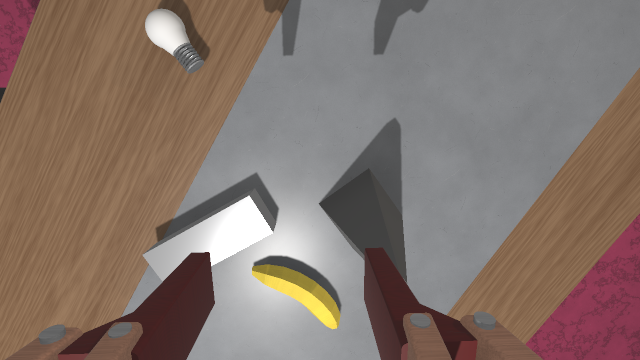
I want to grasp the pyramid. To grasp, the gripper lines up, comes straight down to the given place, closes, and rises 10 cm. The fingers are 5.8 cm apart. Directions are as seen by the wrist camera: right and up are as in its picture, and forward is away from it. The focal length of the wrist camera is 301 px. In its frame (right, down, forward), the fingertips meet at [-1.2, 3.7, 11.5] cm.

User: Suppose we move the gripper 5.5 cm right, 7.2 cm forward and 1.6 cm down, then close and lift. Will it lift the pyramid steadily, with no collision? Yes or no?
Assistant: Yes

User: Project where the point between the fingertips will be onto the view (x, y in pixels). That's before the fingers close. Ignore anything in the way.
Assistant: [388, 264]

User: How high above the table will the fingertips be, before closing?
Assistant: 10.7 cm

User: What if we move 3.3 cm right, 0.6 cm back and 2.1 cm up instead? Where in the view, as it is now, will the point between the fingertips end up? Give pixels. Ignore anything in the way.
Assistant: [379, 224]

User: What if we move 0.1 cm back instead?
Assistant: [288, 277]
